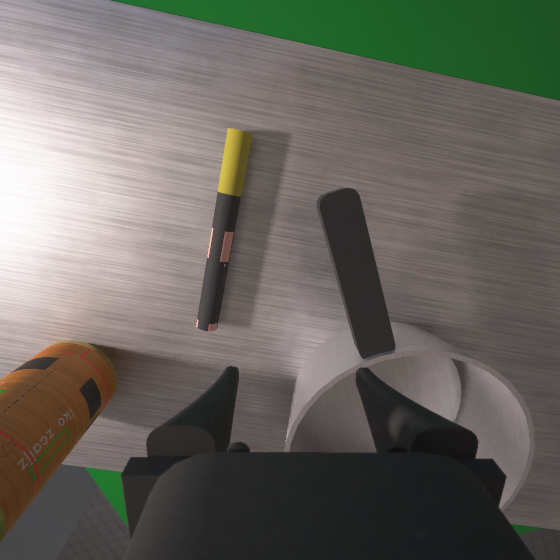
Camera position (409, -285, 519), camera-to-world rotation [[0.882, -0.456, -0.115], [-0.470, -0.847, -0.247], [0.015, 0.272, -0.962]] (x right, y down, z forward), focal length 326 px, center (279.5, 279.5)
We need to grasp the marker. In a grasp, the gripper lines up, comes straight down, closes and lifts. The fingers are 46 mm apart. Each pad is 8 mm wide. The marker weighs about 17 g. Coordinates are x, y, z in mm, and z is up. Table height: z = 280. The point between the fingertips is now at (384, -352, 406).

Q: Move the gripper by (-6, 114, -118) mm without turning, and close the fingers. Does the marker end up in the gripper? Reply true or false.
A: false

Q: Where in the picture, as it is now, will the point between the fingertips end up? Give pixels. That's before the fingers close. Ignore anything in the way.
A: (198, 145)

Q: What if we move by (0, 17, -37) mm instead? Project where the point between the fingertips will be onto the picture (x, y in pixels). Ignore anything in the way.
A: (276, 306)

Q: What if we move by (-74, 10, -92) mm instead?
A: (185, 335)
